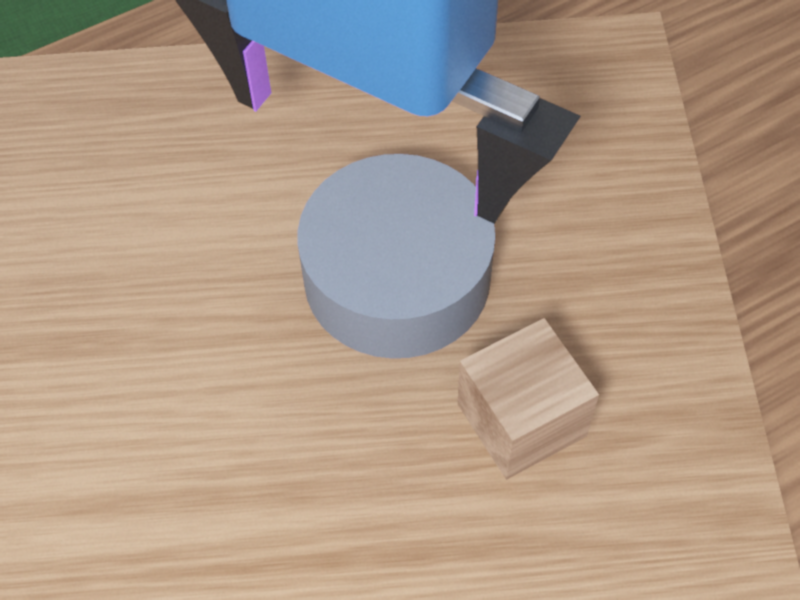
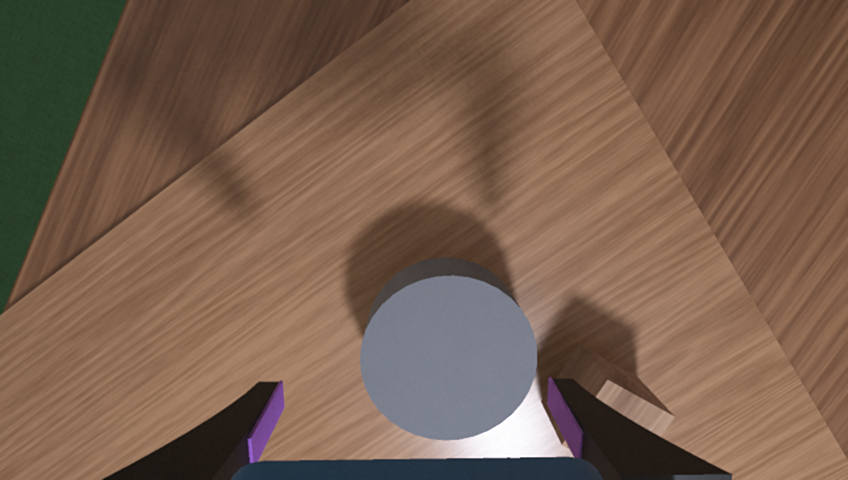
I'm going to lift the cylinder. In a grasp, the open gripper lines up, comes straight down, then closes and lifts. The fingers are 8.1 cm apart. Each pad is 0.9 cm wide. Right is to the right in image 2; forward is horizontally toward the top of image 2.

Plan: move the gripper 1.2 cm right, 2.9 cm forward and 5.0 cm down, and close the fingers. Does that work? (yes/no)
no

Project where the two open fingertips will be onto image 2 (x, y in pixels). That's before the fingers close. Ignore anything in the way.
[343, 262] and [546, 260]

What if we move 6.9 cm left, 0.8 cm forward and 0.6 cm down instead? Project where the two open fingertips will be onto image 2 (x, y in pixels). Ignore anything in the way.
[66, 363] and [327, 360]

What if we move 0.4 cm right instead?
[296, 393] and [559, 390]

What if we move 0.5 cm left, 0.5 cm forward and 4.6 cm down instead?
[302, 321] and [505, 319]
